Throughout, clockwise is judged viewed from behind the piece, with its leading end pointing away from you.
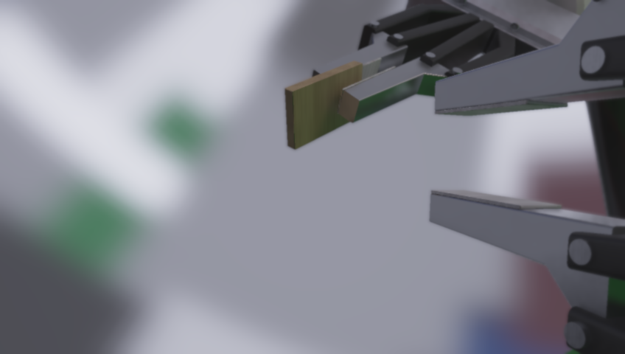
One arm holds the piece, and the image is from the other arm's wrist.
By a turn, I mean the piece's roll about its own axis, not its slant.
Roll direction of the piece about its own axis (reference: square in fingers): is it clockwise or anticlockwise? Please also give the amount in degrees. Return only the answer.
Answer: clockwise, 14 degrees

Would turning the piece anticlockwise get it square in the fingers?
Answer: yes
